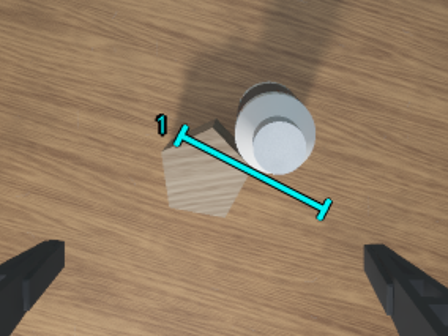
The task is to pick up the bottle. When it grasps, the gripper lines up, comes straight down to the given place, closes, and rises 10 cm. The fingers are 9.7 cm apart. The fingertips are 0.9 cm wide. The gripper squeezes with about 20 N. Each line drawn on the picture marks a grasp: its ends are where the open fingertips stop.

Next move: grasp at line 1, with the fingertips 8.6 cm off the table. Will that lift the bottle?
No
